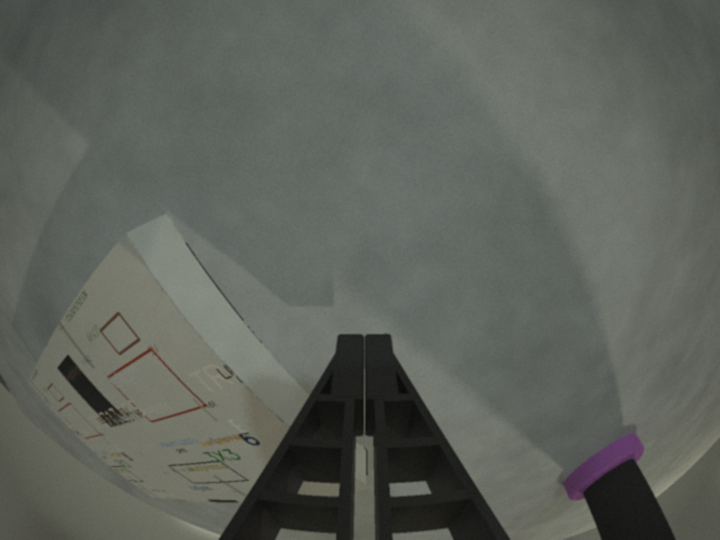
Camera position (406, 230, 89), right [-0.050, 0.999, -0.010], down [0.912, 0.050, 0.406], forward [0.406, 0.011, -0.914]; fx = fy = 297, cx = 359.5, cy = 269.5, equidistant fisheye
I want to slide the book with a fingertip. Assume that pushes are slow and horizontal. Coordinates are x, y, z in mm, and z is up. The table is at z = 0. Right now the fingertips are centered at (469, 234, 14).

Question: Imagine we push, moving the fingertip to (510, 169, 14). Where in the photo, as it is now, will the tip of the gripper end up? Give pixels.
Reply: (211, 408)

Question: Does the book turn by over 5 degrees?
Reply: No.

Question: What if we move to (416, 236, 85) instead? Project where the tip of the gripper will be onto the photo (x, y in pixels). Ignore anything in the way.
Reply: (500, 488)
